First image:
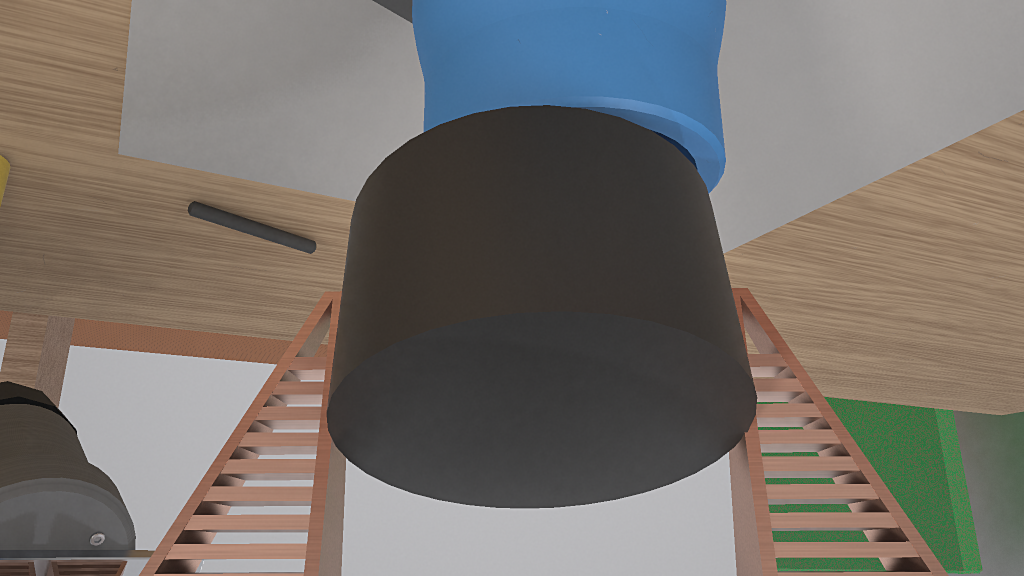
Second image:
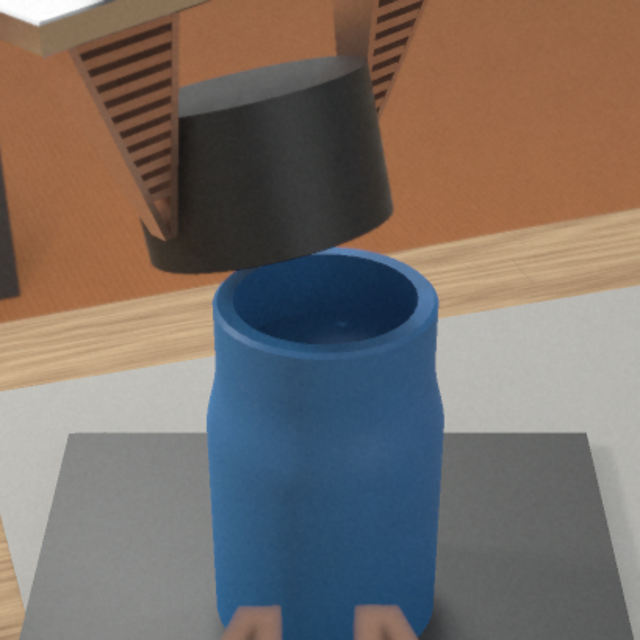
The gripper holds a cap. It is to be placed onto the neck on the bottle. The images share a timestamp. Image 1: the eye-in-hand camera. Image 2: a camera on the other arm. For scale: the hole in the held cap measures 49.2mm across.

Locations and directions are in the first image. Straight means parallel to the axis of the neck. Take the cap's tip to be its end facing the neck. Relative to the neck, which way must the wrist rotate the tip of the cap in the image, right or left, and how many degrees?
Right, 2 degrees

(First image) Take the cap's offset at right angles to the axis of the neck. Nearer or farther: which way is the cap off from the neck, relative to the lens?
Nearer

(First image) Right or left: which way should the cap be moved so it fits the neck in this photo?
right

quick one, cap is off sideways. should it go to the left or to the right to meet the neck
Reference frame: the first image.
to the right

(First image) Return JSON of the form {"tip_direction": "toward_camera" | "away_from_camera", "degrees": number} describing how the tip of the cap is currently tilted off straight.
{"tip_direction": "away_from_camera", "degrees": 17}

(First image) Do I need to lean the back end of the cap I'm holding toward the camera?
No.

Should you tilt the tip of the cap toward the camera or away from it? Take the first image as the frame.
toward
